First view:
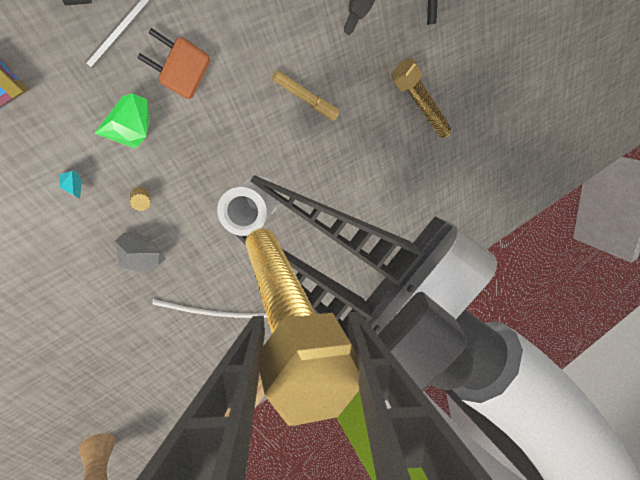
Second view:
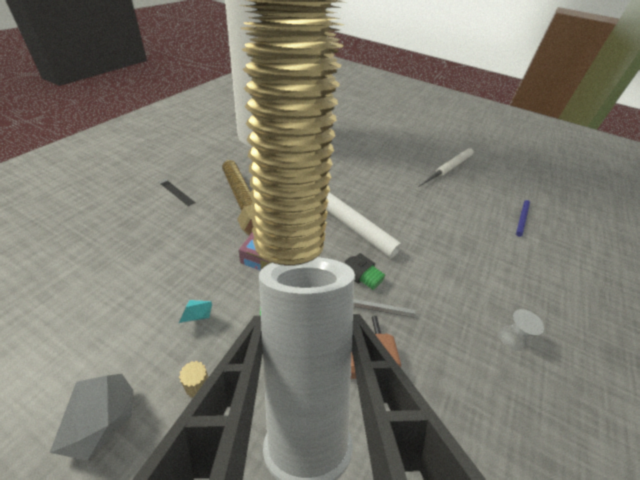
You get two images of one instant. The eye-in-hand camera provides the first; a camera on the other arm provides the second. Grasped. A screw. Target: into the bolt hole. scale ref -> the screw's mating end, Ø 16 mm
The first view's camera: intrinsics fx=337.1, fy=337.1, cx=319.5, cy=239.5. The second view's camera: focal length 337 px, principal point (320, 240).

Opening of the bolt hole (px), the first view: (242, 211)
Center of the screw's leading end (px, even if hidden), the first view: (261, 241)
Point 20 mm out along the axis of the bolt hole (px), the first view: (233, 218)
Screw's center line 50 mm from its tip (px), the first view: (280, 291)
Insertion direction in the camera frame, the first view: [-0.02, -0.25, 0.97]
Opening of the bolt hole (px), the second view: (306, 272)
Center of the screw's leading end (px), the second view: (289, 245)
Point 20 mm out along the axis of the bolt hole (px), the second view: (306, 203)
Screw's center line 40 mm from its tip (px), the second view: (292, 37)
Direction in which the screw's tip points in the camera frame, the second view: [-0.06, 0.82, 0.58]
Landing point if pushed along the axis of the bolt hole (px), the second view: (290, 300)
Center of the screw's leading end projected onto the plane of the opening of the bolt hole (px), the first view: (264, 235)
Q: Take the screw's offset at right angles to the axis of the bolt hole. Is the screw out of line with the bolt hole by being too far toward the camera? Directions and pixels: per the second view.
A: Yes
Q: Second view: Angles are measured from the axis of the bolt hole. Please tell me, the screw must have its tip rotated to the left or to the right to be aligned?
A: To the right.
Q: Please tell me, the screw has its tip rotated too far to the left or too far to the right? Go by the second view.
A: Too far to the left.
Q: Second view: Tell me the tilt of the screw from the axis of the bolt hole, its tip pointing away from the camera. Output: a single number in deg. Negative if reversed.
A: 19
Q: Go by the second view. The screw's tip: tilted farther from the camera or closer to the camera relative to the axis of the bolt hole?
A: Farther
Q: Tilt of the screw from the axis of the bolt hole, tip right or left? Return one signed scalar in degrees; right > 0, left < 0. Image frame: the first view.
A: -17
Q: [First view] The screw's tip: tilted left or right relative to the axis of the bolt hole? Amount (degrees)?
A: Left, 17°
